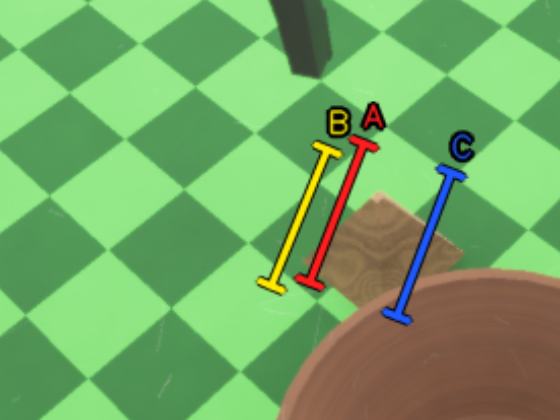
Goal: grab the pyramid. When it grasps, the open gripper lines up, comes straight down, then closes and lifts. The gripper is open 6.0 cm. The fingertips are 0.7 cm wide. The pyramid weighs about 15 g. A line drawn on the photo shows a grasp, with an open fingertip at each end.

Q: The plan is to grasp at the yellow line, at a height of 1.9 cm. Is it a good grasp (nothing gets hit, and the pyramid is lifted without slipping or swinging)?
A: No
